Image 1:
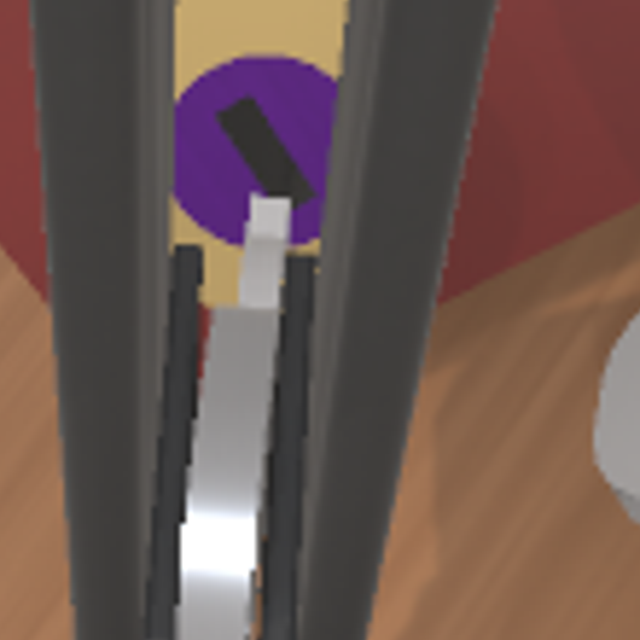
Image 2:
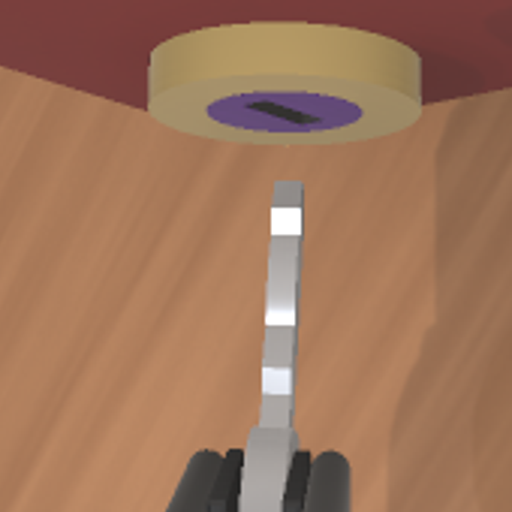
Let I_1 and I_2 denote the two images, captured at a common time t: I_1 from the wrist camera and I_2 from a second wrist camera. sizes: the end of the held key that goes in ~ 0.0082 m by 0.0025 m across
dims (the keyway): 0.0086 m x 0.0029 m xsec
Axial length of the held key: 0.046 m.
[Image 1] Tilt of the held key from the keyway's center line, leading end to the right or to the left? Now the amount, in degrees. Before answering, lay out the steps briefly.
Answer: Leading end at (270, 220)
30 mm back along its center line: (232, 506)
If it were straight, that would be at (254, 520)
The difference has a component of 22.6 px to the left
At about 17.68 px/mm, that's 22.6 / 17.68 = 1.3 mm
Its tail end leans asin(1.3 / 30) = 2° that way, so its leading end points to the right
=> 2 degrees right
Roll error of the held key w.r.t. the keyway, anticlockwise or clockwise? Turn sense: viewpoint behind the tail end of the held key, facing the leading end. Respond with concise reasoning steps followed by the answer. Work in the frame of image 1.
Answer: Across its leading end, its midline runs from (251, 218) to (289, 222)
Matched to the keyway, that would run from (254, 229) to (286, 212)
So it's rolled about 36° clockwise
=> clockwise
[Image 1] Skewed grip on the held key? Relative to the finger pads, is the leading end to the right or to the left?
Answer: right
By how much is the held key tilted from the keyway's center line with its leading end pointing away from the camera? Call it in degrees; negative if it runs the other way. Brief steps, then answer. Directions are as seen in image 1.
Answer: If it were straight, the held key would be seen about 32° from end-on
It's seen about 31° from end-on
Its tail end leans 32 - 31 = 1° nearer to the camera, so its leading end points further from the camera
=> 1
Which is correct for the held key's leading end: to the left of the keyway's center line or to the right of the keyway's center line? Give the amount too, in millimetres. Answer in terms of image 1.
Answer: 0.5 mm right
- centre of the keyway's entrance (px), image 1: (266, 156)
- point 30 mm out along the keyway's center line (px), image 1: (250, 437)
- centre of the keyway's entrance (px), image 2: (284, 112)
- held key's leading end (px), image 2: (289, 184)
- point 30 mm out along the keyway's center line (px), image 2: (281, 446)
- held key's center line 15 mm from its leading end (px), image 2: (280, 349)
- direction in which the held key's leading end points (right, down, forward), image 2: [0.04, -0.94, 0.35]
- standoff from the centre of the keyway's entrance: 6.5 mm
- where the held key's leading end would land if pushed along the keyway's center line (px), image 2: (290, 114)
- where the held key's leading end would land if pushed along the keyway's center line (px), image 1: (273, 166)
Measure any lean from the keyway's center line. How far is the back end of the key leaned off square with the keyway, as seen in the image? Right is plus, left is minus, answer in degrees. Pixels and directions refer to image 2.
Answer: -3°
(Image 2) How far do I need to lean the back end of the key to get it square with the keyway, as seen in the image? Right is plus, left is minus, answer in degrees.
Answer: 3°
